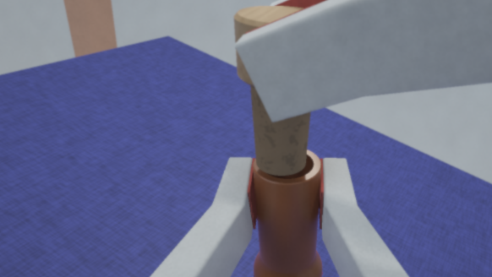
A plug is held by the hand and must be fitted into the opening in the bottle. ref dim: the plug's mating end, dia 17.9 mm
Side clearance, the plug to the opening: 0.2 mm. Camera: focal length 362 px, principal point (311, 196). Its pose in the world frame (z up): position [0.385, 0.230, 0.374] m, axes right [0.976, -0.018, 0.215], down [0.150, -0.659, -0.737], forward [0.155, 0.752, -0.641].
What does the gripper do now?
Tilt the plug's rear end 2° toward the camera, pivoting on its leading end. Shift the plug 2.1 mm right and 3.4 mm away from the camera. Then slide it straight in.
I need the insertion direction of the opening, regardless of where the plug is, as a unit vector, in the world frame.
[0.18, -0.04, -0.98]
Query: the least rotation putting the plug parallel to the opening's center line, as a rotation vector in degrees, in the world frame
[2, -1, 0]
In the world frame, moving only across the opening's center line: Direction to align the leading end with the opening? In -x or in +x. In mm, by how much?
+x, 2.0 mm
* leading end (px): (281, 161)
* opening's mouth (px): (287, 163)
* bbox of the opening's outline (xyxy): [260, 149, 313, 178]
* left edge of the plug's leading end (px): (256, 161)
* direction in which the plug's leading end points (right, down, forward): [-0.06, 0.80, 0.60]
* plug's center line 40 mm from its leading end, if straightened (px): (278, 34)
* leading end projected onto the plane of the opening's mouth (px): (281, 168)
